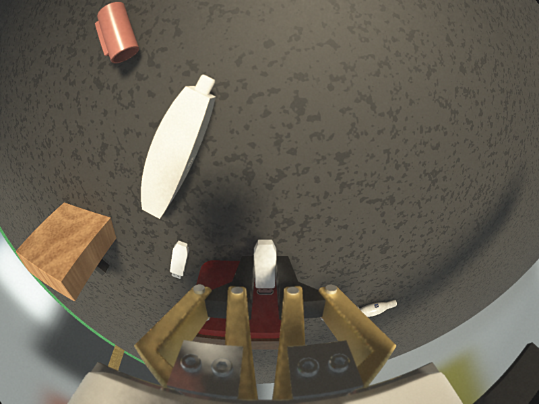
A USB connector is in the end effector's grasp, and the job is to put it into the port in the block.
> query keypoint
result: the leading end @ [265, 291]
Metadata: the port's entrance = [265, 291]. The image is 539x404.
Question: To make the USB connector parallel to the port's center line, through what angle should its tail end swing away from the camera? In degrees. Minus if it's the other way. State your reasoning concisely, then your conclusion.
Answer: If it were straight, the USB connector would be seen about 34° from end-on
It's seen about 34° from end-on
Its tail end leans 34 - 34 = 0°
Answer: 0
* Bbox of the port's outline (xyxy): [257, 289, 272, 293]
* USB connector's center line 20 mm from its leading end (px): [265, 270]
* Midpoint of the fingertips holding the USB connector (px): [265, 263]
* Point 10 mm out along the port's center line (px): [265, 282]
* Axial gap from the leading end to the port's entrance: 0.9 mm
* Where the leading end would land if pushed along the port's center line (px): [265, 291]
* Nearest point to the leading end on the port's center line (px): [265, 290]
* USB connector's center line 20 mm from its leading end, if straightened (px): [265, 270]
